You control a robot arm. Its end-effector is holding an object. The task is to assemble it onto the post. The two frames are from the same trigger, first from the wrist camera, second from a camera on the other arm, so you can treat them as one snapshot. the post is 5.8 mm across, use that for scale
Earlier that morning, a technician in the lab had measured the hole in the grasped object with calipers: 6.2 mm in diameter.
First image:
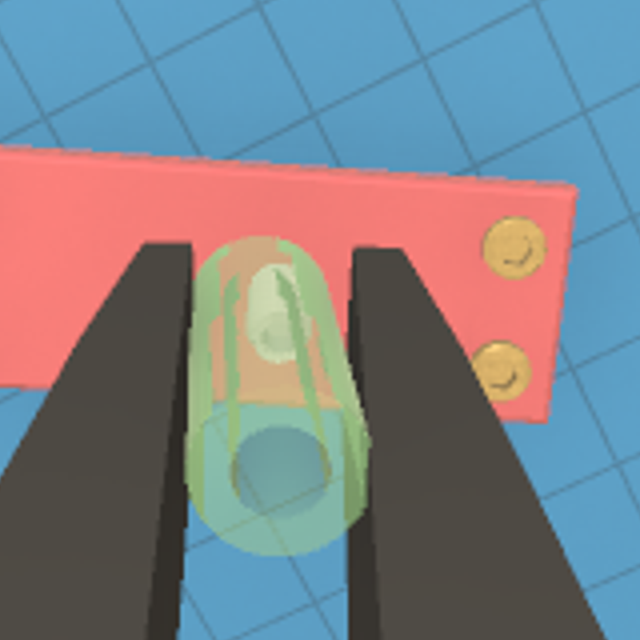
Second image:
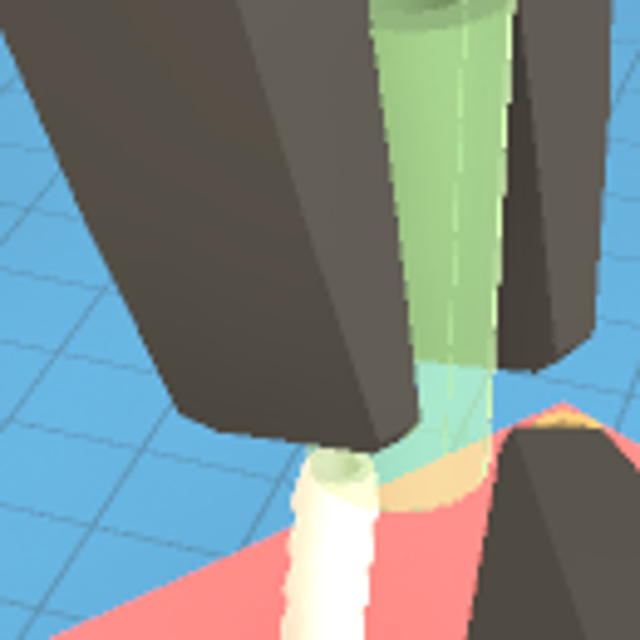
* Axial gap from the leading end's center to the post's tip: 1.1 mm
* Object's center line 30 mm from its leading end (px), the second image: (410, 35)
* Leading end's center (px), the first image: (259, 301)
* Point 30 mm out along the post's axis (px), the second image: (381, 40)
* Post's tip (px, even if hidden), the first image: (279, 337)
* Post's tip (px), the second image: (339, 464)

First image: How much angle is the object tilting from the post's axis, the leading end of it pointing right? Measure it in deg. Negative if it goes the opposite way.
-3

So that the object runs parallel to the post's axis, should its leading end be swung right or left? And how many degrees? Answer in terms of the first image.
Right, 3°
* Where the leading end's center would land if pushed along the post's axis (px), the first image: (259, 298)
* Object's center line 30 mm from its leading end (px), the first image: (278, 452)

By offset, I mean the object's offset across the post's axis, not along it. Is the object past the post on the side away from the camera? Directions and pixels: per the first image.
No

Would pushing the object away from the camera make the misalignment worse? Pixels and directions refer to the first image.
No
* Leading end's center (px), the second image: (397, 464)

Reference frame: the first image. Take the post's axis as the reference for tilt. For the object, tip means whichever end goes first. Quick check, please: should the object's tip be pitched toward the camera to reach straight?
No

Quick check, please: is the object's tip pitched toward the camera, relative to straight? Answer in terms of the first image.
Yes
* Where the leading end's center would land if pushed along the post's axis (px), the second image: (396, 478)

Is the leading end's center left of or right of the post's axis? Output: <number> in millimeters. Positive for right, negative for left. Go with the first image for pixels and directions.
-1.7
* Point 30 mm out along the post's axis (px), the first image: (278, 477)

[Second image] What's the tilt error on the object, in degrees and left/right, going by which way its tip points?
4° right

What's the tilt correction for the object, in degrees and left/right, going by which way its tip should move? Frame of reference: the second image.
4° left
